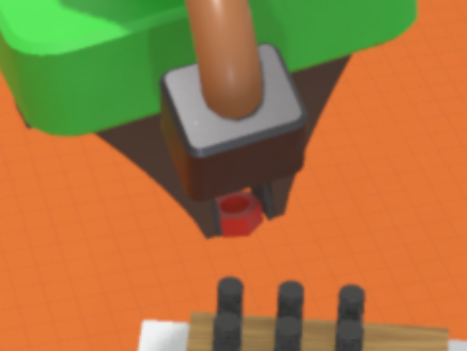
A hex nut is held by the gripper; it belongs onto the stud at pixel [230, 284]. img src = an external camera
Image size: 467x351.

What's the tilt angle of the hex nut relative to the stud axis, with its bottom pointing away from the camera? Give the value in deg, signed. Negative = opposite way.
-4.1
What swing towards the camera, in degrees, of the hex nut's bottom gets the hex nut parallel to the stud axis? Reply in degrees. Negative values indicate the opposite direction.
-4.1
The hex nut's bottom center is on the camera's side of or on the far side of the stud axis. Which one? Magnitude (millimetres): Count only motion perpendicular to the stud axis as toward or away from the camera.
Camera's side, 5.4 mm
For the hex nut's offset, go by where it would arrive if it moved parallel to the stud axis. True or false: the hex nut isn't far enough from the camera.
True
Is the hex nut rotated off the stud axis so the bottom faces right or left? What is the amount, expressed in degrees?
Right, 9.5°
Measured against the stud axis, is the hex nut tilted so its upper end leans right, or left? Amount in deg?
Left, 9.5°
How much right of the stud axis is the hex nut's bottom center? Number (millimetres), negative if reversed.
1.7
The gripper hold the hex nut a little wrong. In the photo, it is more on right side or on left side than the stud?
Right side
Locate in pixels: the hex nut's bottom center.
[238, 224]
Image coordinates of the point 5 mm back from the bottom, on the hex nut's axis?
[235, 210]
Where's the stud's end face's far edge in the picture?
[230, 275]
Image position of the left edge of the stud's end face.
[217, 284]
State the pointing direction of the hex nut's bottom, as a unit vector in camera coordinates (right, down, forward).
[0.14, 0.80, 0.58]
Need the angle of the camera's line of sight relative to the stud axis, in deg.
48.6°
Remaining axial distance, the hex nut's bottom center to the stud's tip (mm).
27.4 mm
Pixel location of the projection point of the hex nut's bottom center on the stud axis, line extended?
[232, 212]
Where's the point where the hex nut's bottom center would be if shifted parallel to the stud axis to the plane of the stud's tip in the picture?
[235, 297]
